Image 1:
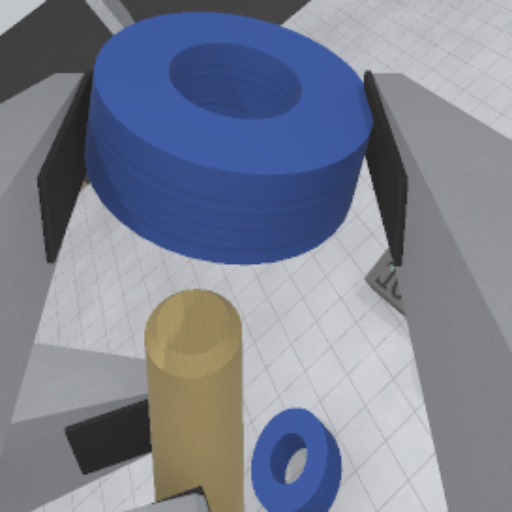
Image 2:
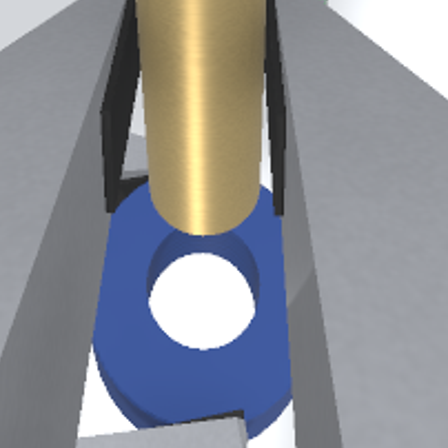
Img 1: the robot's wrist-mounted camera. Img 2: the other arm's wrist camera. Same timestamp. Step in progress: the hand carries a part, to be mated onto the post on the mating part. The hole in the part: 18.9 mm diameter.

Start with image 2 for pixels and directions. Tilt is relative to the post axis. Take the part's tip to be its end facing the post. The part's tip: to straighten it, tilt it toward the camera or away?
Away, by 10°.

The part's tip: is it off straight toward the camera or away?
Toward, by 10°.

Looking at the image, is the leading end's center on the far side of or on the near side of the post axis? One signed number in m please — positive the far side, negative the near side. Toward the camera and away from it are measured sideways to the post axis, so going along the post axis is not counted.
0.0049

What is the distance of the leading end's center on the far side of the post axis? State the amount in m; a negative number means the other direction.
0.0049
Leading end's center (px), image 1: (220, 156)
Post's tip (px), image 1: (193, 320)
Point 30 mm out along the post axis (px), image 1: (186, 160)
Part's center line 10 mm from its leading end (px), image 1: (231, 97)
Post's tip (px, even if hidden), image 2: (205, 190)
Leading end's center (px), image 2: (203, 281)
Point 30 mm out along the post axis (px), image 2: (207, 310)
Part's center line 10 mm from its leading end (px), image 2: (202, 304)
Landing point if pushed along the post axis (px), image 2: (200, 160)
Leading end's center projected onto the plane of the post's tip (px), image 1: (223, 319)
